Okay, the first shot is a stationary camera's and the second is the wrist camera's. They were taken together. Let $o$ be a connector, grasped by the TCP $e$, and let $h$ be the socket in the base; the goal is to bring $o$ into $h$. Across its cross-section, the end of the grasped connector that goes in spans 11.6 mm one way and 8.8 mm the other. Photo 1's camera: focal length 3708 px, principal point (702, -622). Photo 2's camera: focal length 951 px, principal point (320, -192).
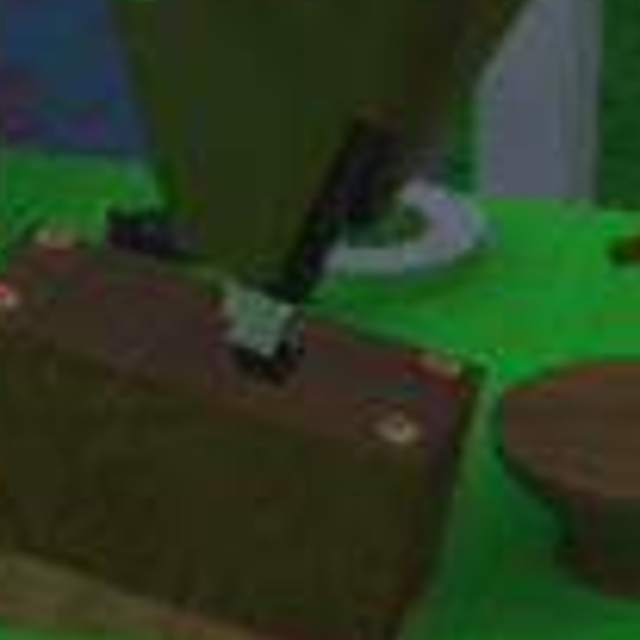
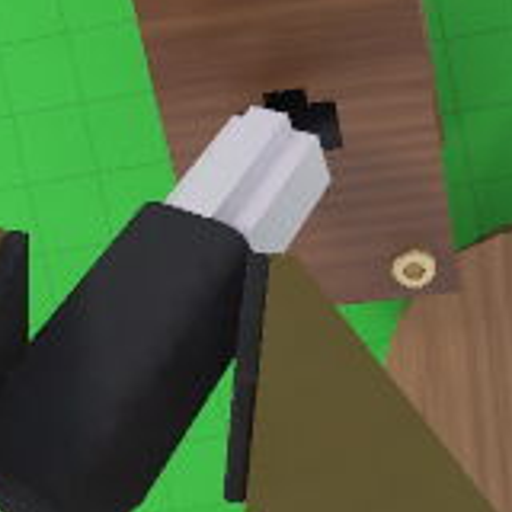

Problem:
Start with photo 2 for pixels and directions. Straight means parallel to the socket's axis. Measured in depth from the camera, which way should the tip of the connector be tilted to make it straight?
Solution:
Away from the camera

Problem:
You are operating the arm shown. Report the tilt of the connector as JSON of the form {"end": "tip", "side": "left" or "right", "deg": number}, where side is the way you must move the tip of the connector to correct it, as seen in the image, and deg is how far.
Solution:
{"end": "tip", "side": "left", "deg": 27}

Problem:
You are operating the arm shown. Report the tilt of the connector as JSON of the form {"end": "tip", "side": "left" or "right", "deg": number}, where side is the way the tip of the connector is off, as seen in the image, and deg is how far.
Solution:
{"end": "tip", "side": "right", "deg": 27}

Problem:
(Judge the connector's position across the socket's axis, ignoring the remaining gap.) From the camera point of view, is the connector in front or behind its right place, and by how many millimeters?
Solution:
In front, 2 mm

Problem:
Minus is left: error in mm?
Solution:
-1 mm

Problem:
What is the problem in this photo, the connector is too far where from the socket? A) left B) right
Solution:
A

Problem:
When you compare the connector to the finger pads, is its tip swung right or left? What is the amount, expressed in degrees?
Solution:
Right, 27°
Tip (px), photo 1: (264, 314)
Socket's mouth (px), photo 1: (271, 359)
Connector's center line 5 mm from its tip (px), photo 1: (270, 295)
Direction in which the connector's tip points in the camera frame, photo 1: [-0.25, 0.70, 0.67]
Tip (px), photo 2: (282, 145)
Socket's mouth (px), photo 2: (291, 130)
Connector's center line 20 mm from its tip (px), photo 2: (177, 290)
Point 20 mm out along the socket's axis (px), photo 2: (281, 250)
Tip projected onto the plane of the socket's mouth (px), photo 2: (285, 114)
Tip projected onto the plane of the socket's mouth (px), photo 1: (254, 355)

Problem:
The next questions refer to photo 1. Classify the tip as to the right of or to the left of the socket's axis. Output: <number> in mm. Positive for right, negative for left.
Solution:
-2

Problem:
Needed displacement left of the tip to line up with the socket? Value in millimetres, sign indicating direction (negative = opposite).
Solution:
-2
